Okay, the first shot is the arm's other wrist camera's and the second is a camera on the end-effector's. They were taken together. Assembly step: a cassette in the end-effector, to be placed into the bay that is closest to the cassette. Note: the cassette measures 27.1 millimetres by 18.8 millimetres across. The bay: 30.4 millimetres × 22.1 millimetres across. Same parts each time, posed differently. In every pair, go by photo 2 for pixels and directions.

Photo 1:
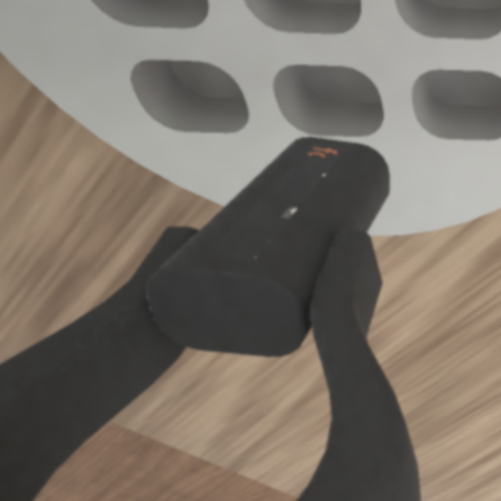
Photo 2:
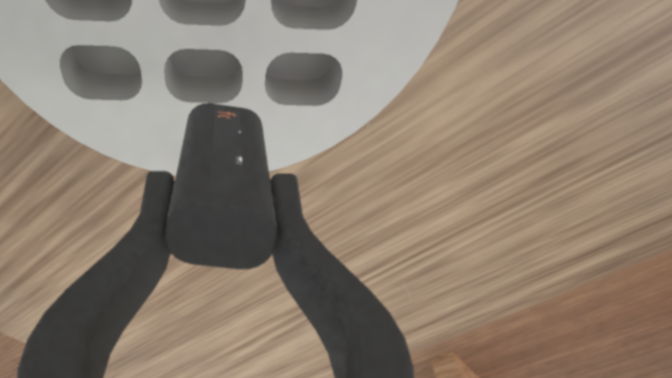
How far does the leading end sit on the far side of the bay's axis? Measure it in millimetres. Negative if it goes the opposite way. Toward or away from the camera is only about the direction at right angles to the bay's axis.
5.5

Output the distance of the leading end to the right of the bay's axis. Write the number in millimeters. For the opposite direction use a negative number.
8.4

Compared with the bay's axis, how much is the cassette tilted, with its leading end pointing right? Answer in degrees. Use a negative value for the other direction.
1
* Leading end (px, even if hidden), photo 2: [224, 130]
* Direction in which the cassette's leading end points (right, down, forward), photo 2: [-0.03, -0.58, 0.82]
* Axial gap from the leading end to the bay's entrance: 27.9 mm

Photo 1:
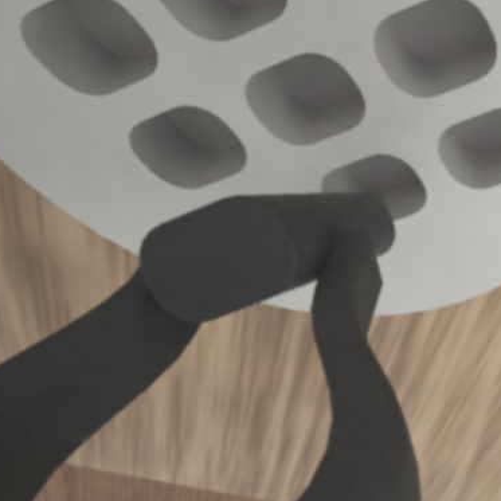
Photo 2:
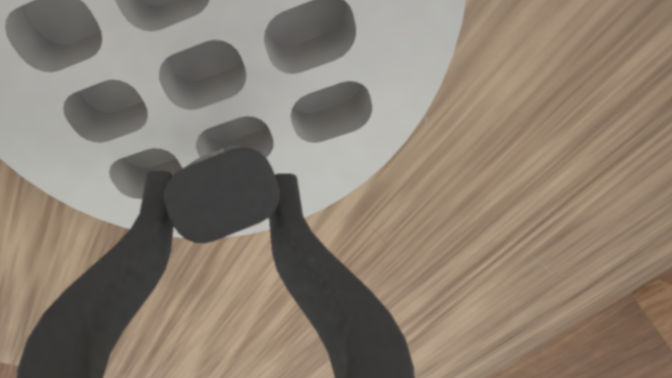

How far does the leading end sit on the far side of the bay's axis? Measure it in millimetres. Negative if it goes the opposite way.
1.9

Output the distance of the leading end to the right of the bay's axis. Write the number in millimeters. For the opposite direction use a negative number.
-4.6

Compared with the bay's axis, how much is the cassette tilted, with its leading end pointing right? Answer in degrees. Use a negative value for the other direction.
0
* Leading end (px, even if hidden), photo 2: [223, 175]
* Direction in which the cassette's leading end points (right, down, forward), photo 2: [-0.05, -0.21, 0.98]
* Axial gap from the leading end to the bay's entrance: 17.0 mm

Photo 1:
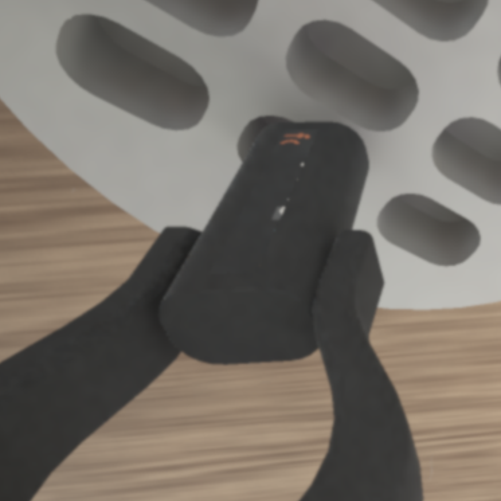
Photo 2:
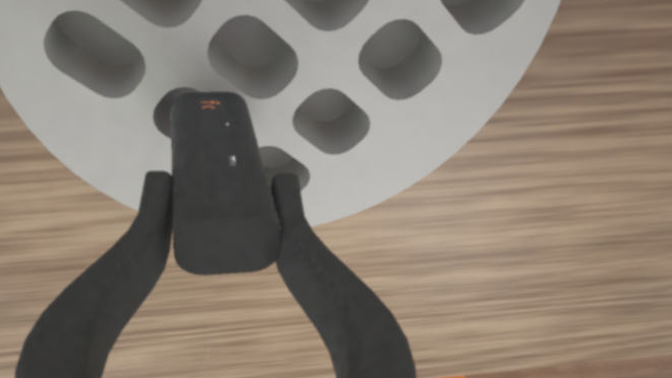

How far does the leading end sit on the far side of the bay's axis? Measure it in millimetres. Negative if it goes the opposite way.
-3.5

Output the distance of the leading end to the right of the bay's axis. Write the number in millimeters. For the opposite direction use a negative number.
5.0

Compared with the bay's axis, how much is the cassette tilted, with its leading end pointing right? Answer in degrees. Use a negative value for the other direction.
-2
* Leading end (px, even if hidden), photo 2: [209, 116]
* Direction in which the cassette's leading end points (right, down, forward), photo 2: [-0.13, -0.67, 0.73]
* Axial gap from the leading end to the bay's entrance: 1.3 mm
